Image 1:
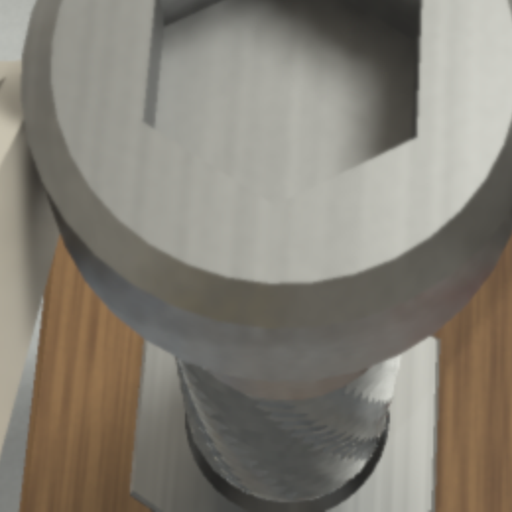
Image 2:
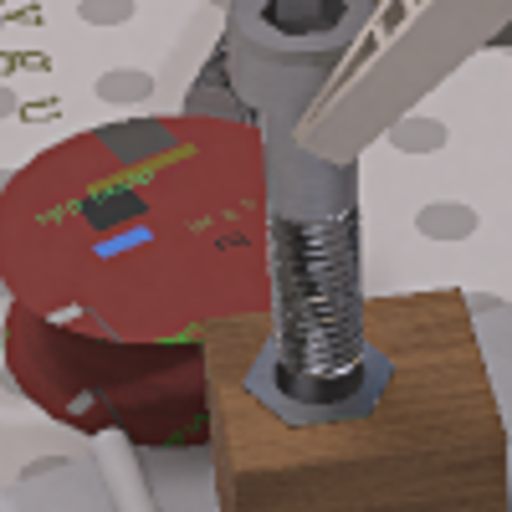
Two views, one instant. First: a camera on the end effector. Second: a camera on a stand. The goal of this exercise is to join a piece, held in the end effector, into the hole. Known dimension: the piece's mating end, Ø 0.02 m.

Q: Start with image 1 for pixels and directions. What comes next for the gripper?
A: It's lined up and straight, so slide it straight in.
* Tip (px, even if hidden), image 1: (287, 403)
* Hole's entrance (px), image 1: (287, 414)
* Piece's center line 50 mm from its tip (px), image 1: (286, 254)
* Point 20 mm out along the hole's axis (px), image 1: (286, 366)
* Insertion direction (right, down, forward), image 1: [0.01, 0.42, 0.91]
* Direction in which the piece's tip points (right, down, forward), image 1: [0.01, 0.42, 0.91]
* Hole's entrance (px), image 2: (319, 373)
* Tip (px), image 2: (319, 351)
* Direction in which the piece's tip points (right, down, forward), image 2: [-0.02, 0.66, 0.75]
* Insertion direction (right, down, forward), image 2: [-0.02, 0.66, 0.75]
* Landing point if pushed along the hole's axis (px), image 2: (320, 372)
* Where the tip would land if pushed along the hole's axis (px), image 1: (288, 417)
